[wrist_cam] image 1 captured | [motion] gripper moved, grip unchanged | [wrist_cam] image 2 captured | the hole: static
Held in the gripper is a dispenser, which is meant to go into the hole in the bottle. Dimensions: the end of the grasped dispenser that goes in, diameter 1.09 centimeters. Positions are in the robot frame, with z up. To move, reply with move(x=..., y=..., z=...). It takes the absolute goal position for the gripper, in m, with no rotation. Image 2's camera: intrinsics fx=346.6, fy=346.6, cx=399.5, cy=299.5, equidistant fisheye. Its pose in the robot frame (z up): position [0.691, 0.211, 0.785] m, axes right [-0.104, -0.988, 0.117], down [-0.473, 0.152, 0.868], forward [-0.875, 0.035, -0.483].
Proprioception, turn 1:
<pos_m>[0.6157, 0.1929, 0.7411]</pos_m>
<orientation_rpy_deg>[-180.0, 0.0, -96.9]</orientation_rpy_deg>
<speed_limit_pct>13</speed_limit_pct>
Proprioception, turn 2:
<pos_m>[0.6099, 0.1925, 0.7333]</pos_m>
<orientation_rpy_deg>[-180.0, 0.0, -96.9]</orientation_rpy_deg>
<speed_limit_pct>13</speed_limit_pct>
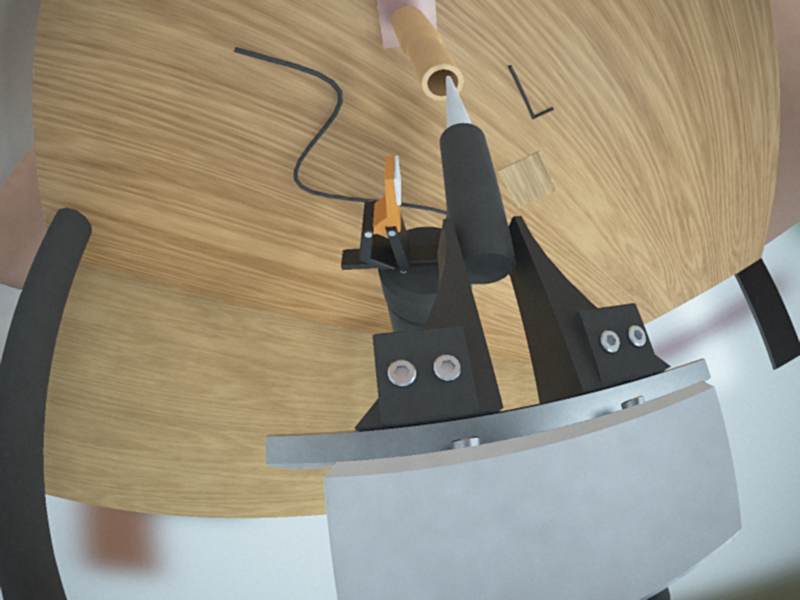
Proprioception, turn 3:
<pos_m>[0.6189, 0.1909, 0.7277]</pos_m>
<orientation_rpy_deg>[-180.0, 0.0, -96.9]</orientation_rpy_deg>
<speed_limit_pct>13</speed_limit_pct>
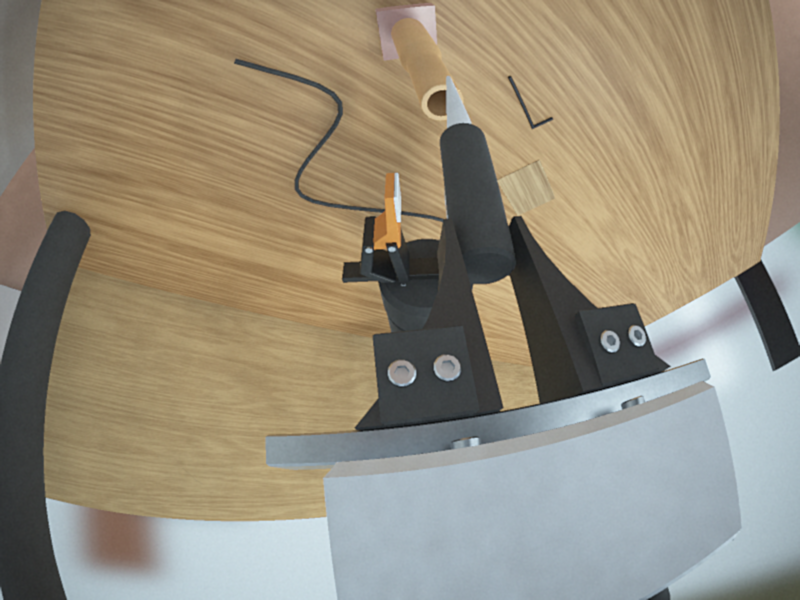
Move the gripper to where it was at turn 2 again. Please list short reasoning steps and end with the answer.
Now at [0.6189, 0.1909, 0.7277]
Move by [-0.0090, 0.0016, 0.0056]
x: 0.6189 - 0.0090 = 0.6099
y: 0.1909 + 0.0016 = 0.1925
z: 0.7277 + 0.0056 = 0.7333
Answer: move(x=0.6099, y=0.1925, z=0.7333)
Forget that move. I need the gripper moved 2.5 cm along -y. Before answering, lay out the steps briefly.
Now at [0.6189, 0.1909, 0.7277]
Move by [0.0000, -0.0250, 0.0000]
x: 0.6189 + 0.0000 = 0.6189
y: 0.1909 - 0.0250 = 0.1659
z: 0.7277 + 0.0000 = 0.7277
Answer: move(x=0.6189, y=0.1659, z=0.7277)
